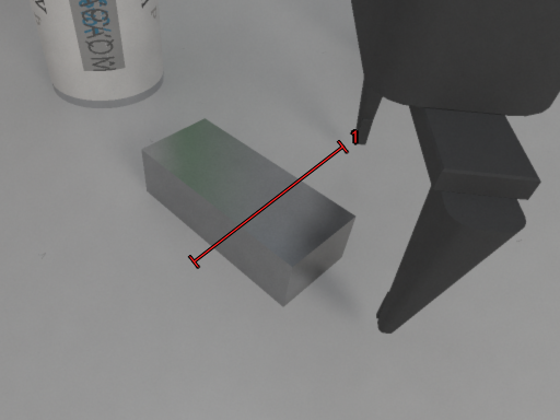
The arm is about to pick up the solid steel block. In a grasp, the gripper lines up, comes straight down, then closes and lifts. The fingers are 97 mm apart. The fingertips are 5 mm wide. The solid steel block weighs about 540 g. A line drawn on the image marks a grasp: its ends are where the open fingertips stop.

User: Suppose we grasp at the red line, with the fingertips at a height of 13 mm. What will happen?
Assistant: It's held firmly, and lifts cleanly.
